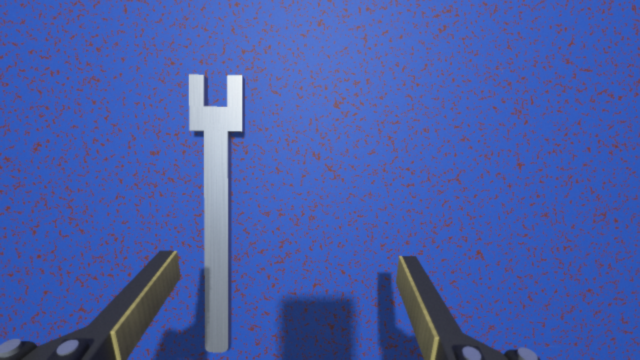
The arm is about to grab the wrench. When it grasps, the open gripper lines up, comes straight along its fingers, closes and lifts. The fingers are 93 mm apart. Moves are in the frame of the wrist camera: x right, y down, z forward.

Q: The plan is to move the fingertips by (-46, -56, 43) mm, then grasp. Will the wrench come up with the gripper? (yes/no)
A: yes

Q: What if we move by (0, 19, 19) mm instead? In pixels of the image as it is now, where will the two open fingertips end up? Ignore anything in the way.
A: (196, 293) and (387, 297)

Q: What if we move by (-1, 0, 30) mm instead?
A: (202, 249) and (380, 253)

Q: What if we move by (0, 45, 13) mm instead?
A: (191, 353) and (390, 357)

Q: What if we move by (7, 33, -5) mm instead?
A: (190, 347) and (415, 350)

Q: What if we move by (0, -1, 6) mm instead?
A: (185, 258) and (393, 262)

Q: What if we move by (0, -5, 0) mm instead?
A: (179, 253) and (397, 258)
